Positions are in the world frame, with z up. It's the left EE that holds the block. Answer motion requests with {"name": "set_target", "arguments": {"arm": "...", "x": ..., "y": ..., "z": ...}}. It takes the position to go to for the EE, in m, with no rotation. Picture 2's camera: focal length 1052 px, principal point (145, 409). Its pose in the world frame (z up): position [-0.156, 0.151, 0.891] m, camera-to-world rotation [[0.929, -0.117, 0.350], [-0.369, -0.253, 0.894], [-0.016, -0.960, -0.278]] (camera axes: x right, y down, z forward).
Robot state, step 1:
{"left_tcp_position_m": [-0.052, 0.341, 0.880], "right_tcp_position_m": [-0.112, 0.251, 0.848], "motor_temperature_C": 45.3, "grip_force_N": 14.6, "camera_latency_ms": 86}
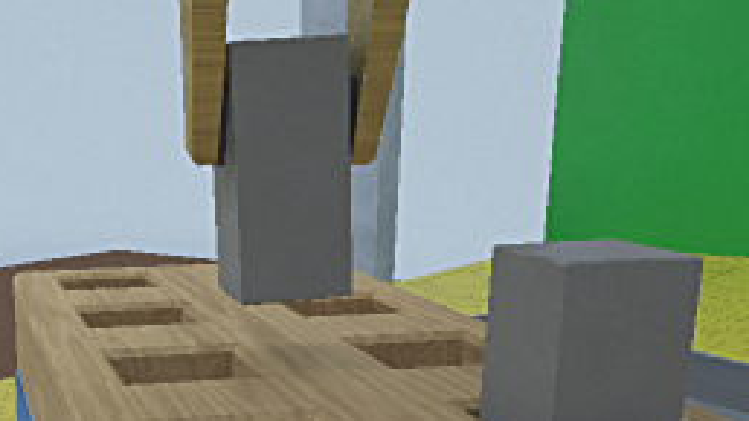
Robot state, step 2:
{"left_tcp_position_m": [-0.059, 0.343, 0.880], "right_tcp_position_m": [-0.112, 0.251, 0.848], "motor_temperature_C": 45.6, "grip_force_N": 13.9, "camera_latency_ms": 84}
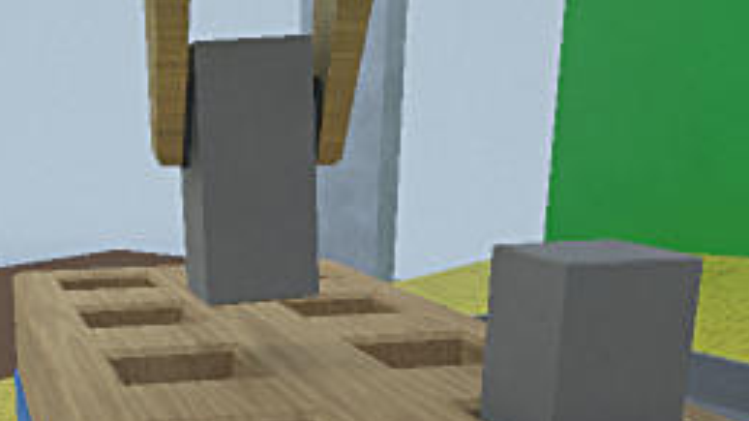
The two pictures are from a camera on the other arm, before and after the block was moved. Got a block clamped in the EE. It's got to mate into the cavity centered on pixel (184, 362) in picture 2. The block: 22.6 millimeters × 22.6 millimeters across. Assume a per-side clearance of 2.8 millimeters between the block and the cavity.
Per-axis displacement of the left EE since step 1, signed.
[-0.007, 0.002, 0.000]
